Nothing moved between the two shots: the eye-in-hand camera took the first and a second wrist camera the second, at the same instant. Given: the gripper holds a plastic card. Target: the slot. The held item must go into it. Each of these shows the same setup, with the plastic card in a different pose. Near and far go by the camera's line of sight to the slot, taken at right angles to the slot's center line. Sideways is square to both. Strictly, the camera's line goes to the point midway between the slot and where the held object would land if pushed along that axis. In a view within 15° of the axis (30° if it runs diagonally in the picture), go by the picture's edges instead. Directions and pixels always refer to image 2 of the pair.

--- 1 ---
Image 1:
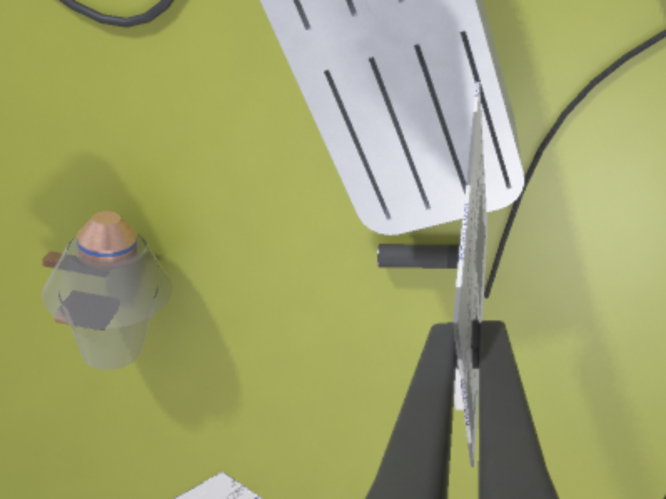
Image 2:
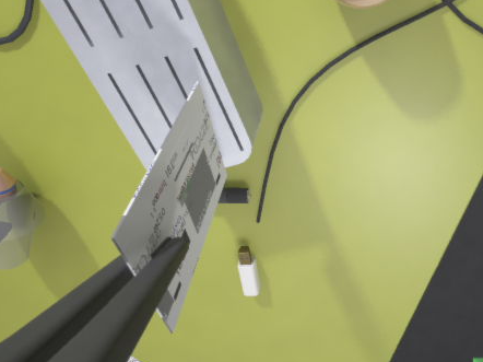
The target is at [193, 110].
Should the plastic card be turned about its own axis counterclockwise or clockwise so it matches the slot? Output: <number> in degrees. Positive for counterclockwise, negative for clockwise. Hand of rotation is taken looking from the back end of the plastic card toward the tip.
13
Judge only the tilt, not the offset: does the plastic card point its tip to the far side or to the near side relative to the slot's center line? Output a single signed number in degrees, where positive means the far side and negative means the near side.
-10
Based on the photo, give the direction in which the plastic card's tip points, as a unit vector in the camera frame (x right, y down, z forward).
[0.03, -0.68, 0.73]

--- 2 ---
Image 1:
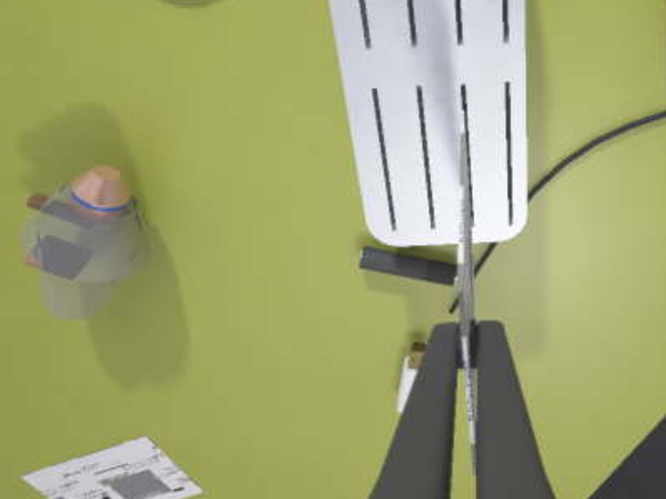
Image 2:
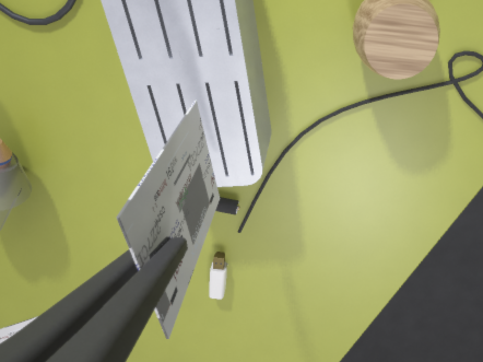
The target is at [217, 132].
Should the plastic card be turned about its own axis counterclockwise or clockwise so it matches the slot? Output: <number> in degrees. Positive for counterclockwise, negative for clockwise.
0
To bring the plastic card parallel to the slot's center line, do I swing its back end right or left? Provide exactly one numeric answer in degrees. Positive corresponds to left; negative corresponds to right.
0
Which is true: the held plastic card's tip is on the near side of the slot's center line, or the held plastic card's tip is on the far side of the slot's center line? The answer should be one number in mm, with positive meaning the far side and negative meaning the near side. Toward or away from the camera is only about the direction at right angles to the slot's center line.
0
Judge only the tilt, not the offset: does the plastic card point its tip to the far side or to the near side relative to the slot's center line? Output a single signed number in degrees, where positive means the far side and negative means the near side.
0
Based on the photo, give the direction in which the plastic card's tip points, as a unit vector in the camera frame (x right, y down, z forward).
[-0.03, -0.54, 0.84]

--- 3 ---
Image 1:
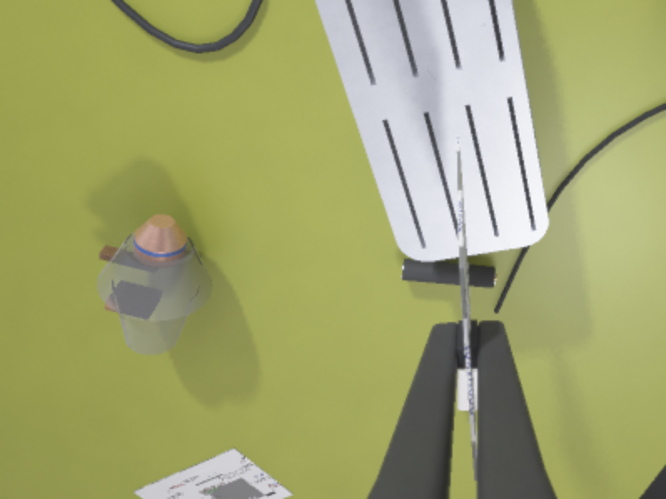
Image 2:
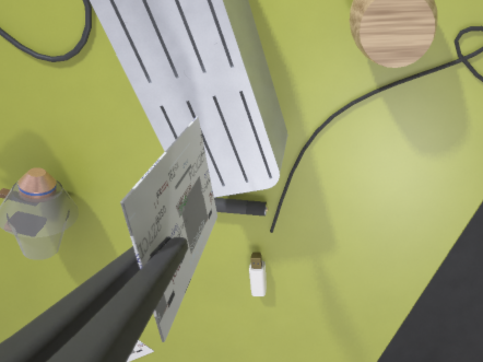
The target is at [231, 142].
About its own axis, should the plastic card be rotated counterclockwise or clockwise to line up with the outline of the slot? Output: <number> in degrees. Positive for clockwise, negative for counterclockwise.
-9
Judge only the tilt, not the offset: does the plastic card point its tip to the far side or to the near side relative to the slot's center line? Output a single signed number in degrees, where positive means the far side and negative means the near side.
10
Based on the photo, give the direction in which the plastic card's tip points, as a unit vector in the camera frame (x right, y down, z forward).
[-0.06, -0.42, 0.90]

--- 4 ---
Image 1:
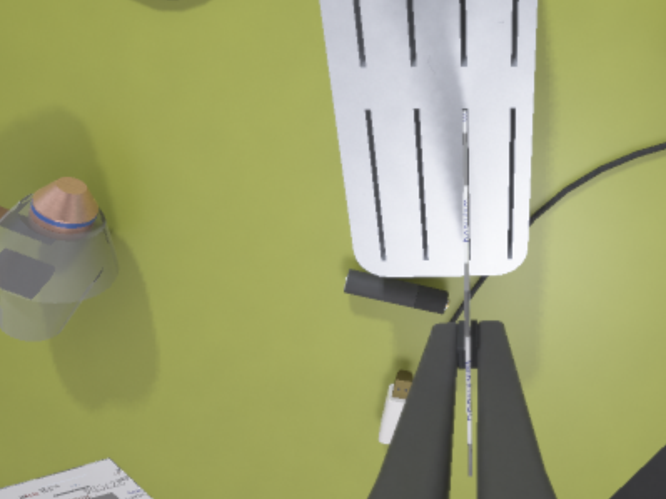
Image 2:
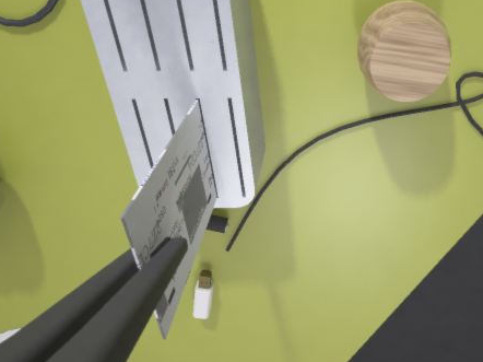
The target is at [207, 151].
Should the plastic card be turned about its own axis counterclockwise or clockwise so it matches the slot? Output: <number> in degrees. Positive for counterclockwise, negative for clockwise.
0
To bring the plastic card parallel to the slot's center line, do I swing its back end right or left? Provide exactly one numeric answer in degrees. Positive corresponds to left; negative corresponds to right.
0
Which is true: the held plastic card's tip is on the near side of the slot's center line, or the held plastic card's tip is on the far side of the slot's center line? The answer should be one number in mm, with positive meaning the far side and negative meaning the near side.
0
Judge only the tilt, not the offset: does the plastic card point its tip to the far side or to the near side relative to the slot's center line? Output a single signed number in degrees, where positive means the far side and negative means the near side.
0
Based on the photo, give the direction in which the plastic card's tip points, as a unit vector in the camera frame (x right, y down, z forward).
[-0.04, -0.54, 0.84]

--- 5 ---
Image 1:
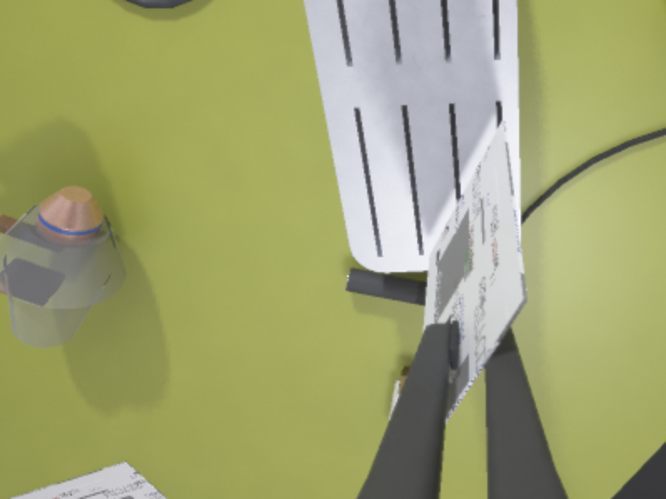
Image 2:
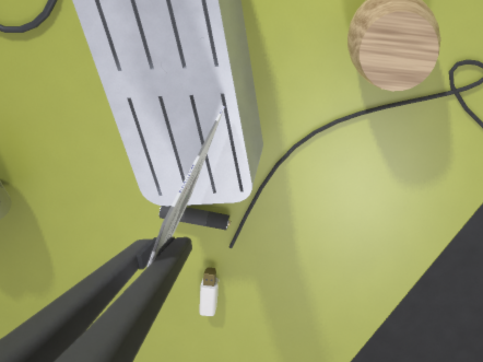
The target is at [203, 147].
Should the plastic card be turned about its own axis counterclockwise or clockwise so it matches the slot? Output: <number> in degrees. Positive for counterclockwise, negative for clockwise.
29
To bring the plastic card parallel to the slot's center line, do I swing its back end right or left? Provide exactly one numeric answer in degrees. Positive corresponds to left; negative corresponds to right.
0
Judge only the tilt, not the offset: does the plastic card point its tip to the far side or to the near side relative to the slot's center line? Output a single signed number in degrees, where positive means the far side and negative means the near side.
0
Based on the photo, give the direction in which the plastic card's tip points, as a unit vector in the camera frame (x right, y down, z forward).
[-0.03, -0.54, 0.84]
